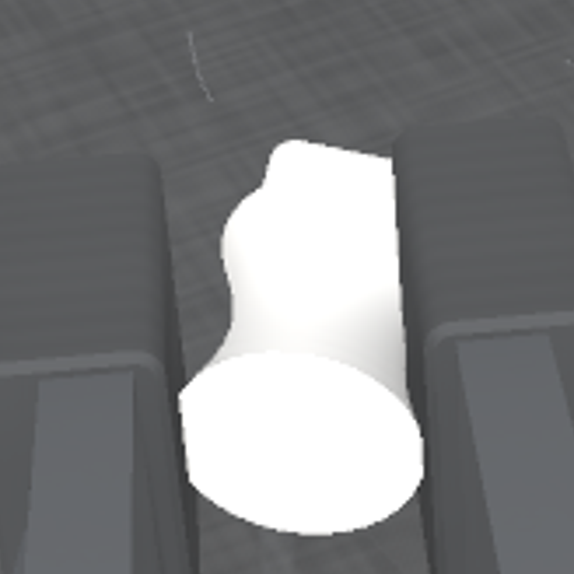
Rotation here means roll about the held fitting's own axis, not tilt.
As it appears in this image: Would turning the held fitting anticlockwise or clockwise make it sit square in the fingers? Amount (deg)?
14° anticlockwise
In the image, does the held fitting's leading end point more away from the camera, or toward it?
Away
